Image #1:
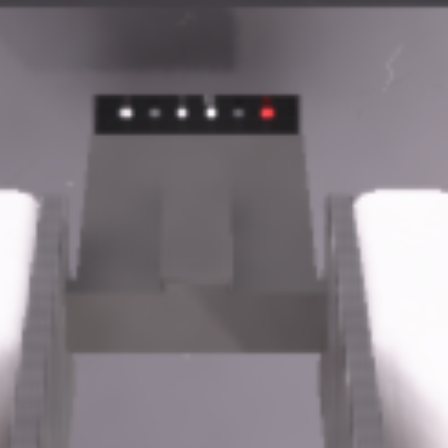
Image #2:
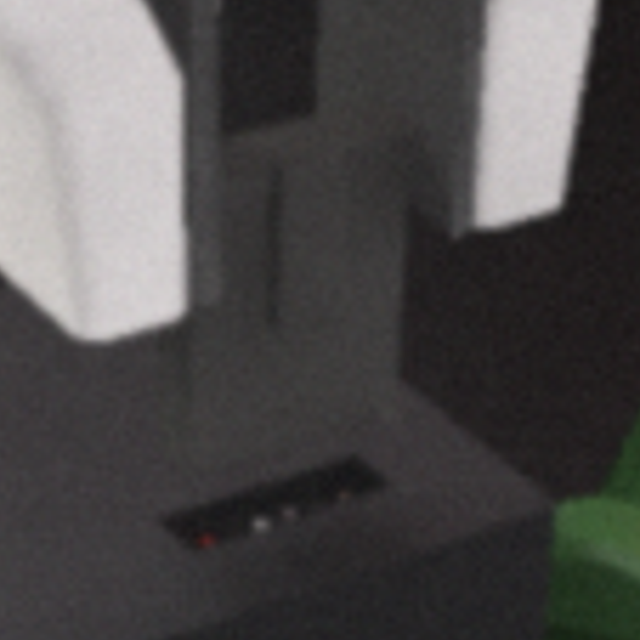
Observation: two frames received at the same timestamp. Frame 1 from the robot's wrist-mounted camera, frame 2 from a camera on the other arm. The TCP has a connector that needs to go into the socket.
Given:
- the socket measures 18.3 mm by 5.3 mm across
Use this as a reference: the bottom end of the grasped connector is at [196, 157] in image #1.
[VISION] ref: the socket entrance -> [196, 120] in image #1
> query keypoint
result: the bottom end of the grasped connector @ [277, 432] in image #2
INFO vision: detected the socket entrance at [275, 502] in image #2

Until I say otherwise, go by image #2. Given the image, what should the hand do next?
It's lined up and straight, so push it straight in.
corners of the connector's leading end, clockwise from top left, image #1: [90, 132], [303, 132], [301, 182], [91, 182]
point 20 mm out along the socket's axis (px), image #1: [196, 247]
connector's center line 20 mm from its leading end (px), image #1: [196, 294]
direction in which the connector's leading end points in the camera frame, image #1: [0.00, -0.50, 0.87]
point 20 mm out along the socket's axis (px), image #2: [281, 270]
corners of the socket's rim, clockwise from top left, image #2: [155, 518], [357, 453], [394, 485], [190, 552]
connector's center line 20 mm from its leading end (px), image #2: [283, 192]
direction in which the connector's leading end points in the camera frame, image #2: [-0.01, 0.79, 0.61]
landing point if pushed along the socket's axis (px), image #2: [275, 502]
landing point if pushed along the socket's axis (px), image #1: [196, 120]
